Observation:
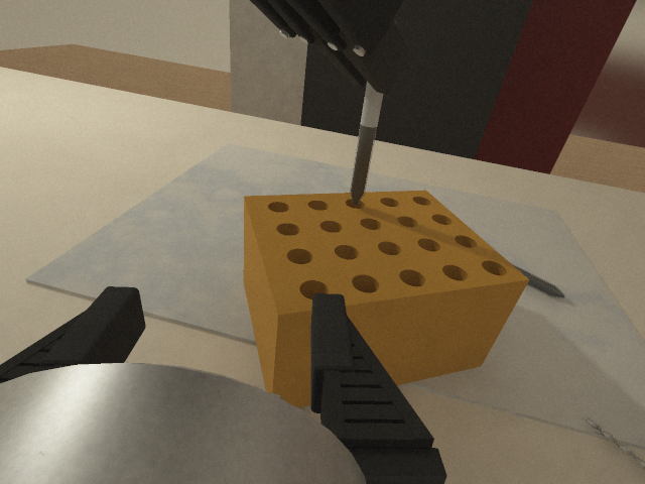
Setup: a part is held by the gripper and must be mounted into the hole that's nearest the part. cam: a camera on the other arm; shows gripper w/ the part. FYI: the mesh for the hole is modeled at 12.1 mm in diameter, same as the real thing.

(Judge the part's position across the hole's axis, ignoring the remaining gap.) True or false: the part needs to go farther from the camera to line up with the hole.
True
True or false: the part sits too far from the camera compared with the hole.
False
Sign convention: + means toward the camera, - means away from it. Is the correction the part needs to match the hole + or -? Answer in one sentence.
The correction is -.
